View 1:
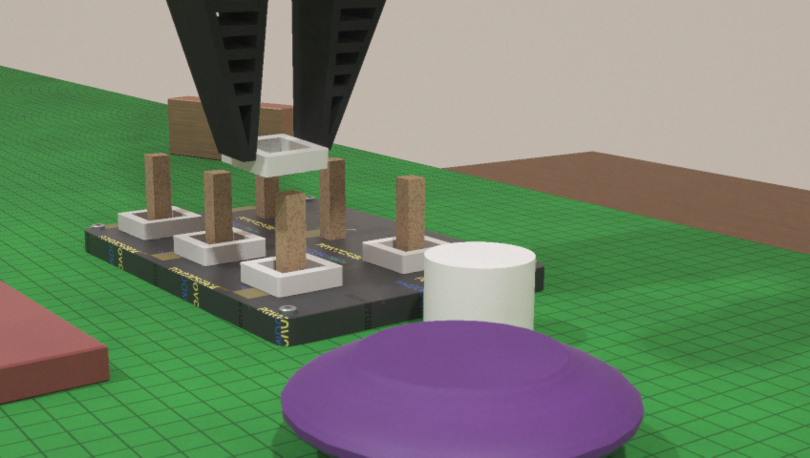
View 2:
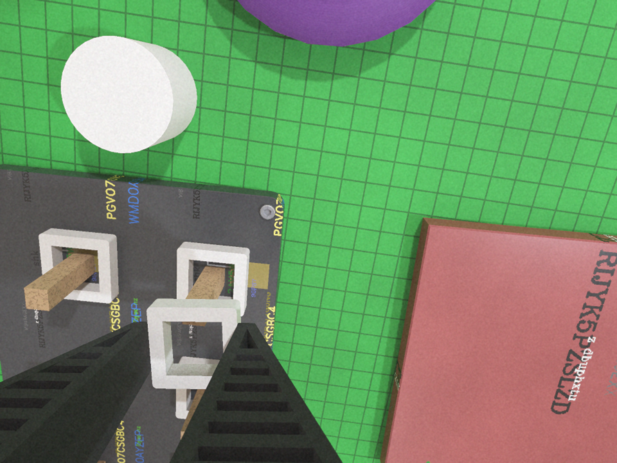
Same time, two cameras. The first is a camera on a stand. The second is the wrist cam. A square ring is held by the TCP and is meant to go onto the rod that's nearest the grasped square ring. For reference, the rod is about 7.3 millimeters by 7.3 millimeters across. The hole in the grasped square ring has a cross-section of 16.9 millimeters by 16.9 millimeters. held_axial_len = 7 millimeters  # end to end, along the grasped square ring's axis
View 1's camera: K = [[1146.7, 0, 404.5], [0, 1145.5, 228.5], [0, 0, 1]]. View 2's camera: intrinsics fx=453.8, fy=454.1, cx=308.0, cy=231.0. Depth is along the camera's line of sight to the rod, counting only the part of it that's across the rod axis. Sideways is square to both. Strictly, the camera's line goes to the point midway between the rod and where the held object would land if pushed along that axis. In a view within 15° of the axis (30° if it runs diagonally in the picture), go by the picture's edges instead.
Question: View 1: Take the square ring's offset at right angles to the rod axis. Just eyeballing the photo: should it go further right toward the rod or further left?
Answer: It should go further right.
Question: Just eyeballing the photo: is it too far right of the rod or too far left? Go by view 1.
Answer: It's too far left.
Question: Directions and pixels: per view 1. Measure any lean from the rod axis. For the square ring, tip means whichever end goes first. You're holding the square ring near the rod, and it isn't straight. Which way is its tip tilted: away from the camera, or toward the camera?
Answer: away
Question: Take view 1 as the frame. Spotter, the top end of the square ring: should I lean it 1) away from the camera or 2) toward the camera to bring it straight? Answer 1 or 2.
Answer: 1
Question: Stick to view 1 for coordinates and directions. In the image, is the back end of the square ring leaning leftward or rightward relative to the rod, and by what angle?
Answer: Rightward, 3°
